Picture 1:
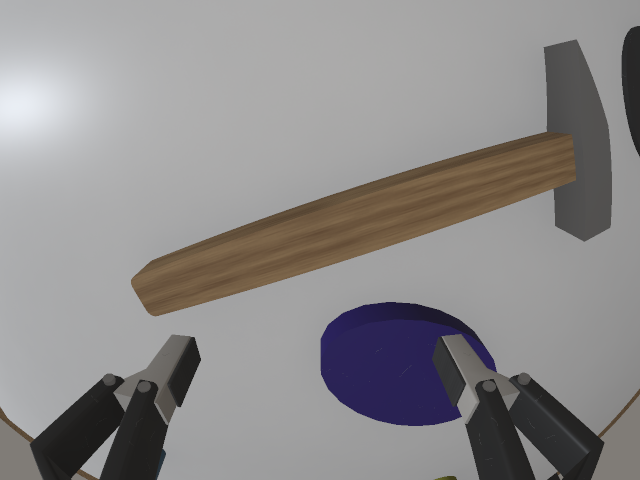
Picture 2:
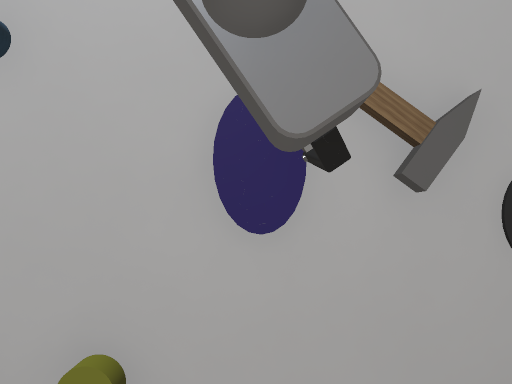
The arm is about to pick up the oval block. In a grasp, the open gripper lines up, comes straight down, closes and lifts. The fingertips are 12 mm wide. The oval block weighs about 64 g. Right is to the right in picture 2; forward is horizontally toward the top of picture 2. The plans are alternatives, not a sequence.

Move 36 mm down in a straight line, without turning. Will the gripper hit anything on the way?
Yes.

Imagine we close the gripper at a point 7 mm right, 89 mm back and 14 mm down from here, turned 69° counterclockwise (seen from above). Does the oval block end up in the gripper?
Yes

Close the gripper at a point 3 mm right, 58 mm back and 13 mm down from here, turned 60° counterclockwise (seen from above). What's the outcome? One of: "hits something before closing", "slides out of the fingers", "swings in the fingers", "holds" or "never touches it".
holds
